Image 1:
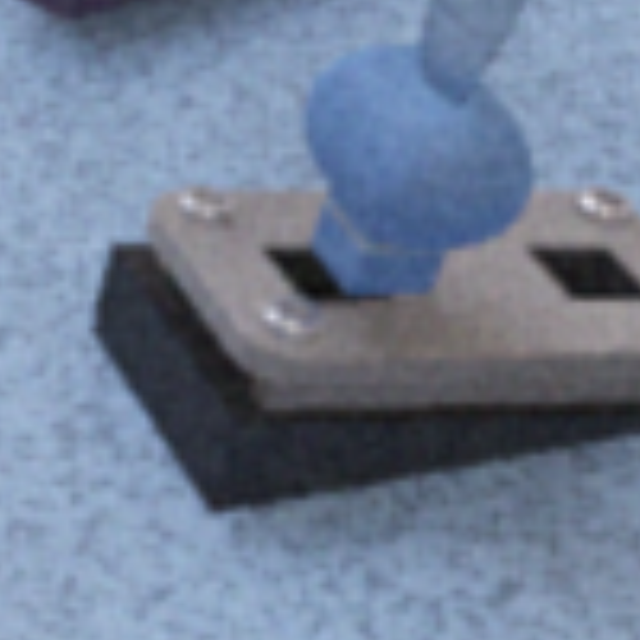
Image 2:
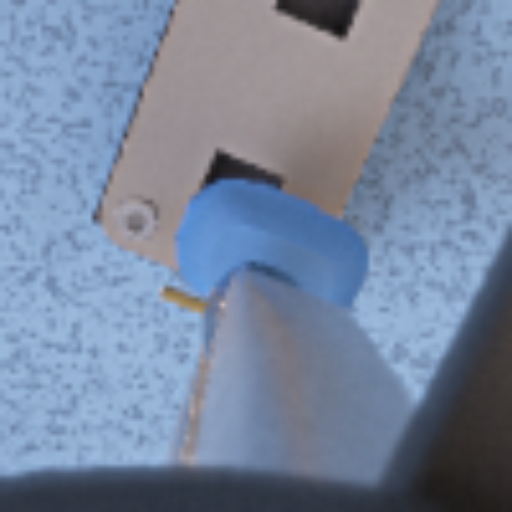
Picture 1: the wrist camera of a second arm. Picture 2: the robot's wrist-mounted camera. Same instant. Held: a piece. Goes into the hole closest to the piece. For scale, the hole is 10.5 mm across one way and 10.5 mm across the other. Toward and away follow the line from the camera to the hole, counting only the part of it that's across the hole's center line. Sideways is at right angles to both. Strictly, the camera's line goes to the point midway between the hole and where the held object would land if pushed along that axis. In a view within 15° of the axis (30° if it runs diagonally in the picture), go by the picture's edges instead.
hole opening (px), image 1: (326, 274)
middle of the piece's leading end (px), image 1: (369, 270)
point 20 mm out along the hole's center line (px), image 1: (389, 101)
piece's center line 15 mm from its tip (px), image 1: (419, 137)
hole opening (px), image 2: (237, 196)
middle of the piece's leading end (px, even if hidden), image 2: (276, 221)
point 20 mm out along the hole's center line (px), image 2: (227, 245)
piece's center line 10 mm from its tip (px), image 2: (273, 246)
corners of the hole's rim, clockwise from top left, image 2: (216, 148), (285, 177), (257, 242), (189, 214)
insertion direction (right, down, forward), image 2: [0.01, -0.48, 0.88]
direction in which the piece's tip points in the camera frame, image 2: [0.01, -0.48, 0.88]
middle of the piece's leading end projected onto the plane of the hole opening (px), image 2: (277, 211)
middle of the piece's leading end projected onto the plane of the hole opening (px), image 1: (355, 307)
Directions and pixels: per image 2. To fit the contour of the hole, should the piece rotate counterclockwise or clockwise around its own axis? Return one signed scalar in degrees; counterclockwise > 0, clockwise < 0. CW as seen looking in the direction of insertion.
0
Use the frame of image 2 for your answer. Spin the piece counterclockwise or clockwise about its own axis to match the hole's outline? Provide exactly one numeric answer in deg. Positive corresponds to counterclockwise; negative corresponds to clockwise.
0
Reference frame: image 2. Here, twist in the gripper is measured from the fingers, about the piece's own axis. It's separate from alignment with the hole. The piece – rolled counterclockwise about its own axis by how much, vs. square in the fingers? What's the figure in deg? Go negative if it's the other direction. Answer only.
0
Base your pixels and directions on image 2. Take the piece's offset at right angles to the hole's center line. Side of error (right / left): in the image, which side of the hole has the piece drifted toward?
Right
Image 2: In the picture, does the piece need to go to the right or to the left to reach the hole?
It needs to go to the left.
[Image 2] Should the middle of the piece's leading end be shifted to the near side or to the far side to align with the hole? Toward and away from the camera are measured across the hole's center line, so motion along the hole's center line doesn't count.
near side
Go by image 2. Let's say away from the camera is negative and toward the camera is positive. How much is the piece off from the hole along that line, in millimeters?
-1.3 mm
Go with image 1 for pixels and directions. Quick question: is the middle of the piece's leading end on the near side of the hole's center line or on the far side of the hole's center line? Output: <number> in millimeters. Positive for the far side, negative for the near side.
-4.9
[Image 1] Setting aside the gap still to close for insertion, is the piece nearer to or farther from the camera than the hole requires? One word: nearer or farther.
nearer
